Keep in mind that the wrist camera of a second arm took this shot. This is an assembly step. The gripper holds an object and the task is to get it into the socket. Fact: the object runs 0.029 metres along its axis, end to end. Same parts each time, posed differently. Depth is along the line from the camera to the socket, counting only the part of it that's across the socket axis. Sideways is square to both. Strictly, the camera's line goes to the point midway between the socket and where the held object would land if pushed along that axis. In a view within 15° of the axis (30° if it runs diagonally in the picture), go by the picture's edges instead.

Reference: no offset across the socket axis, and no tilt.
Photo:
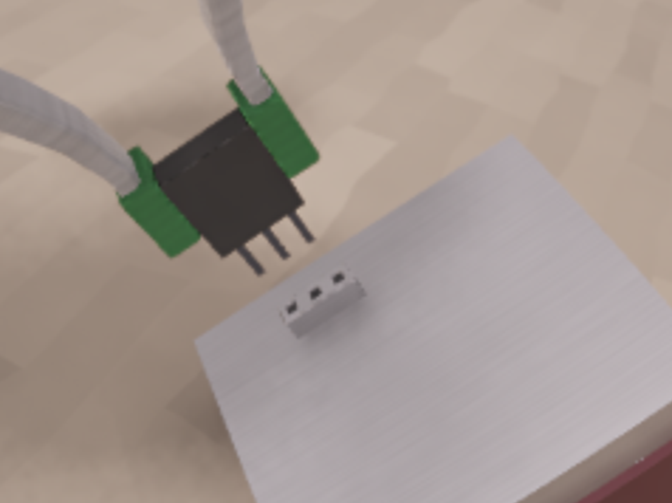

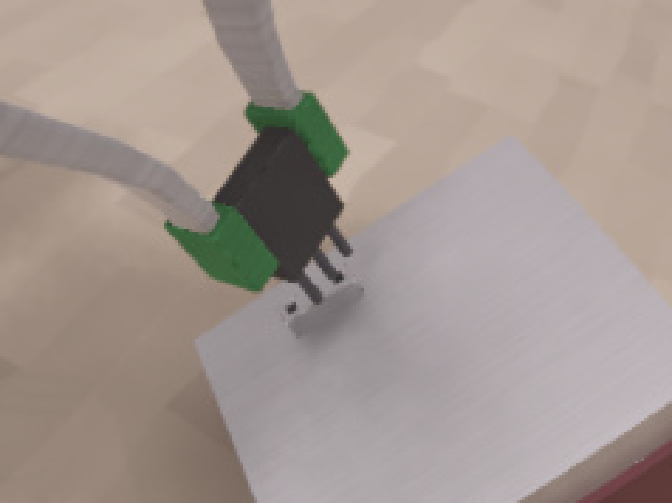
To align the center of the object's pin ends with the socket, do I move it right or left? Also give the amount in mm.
4.4 mm left

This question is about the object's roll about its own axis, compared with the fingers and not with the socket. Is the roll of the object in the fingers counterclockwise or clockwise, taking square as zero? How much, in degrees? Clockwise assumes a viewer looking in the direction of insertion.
0 deg

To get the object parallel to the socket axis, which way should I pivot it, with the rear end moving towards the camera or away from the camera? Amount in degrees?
3 deg towards

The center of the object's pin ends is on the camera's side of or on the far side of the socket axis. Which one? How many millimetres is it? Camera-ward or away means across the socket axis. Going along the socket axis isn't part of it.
5.2 mm to the camera's side
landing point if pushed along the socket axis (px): x=346, y=295

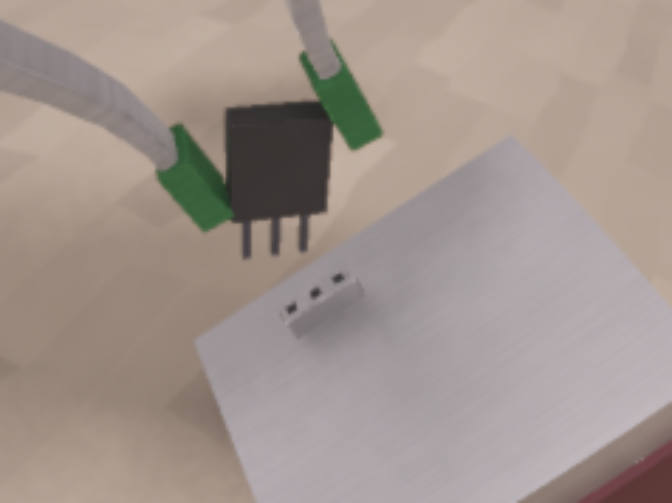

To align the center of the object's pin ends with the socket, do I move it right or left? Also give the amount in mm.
1.2 mm right

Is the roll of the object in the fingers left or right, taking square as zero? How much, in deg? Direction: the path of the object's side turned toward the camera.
1 deg right

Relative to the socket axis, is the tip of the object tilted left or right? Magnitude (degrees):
29 deg left

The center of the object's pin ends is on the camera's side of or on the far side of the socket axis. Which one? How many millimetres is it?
4.7 mm to the far side
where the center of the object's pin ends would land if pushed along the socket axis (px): x=297, y=281

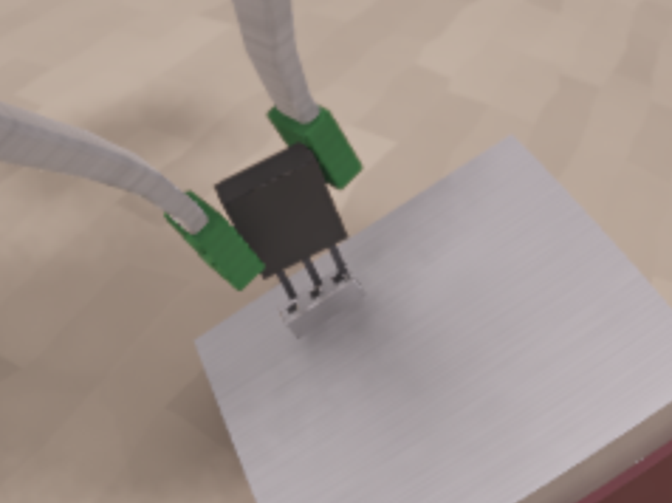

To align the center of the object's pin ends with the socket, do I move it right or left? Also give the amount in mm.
1.4 mm left

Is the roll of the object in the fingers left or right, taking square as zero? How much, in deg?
19 deg left

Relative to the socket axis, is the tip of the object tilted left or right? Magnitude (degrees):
8 deg left

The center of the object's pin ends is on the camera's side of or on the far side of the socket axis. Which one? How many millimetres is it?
0.2 mm to the far side
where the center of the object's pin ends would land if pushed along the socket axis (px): x=320, y=286

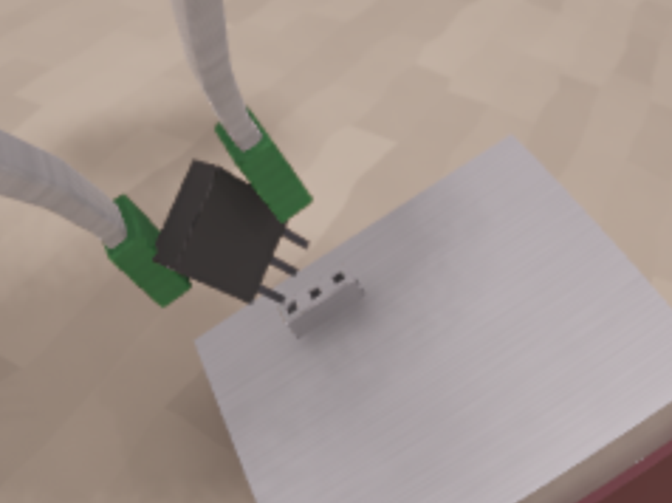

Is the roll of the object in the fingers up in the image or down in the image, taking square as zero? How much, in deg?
30 deg up

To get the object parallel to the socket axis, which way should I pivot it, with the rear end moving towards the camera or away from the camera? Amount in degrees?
9 deg away

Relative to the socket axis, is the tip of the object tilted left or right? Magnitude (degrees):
14 deg right

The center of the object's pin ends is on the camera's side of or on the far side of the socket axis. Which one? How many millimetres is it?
3.4 mm to the camera's side
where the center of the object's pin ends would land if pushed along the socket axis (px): x=320, y=305

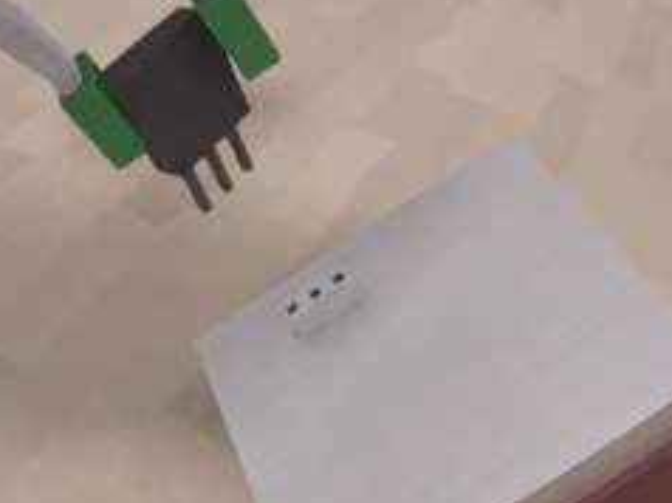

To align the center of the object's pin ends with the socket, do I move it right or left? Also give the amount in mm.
0.6 mm right

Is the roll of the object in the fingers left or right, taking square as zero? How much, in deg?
31 deg right

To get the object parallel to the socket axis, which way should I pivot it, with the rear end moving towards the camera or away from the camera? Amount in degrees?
2 deg towards

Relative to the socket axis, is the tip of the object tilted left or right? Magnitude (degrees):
10 deg left

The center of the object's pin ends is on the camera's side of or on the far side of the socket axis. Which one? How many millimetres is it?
1.7 mm to the far side
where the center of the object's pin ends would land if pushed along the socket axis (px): x=307, y=289

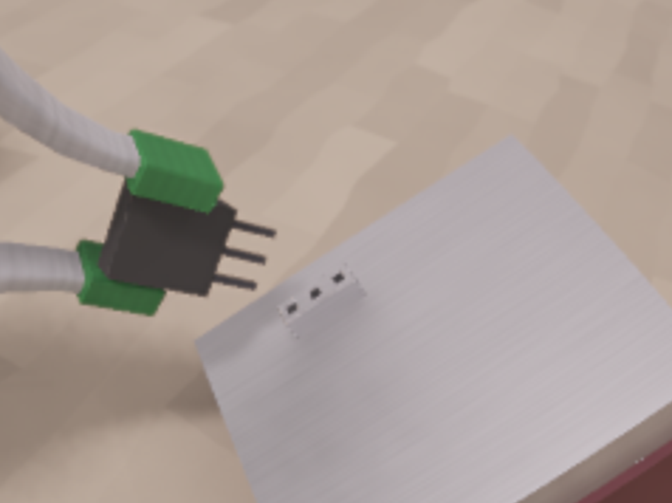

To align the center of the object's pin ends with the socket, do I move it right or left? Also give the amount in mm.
3.4 mm right

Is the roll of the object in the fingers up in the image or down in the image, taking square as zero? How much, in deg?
19 deg up

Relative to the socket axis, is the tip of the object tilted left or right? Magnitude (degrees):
31 deg right

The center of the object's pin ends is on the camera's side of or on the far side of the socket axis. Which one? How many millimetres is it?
6.0 mm to the far side
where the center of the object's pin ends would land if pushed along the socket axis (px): x=285, y=285
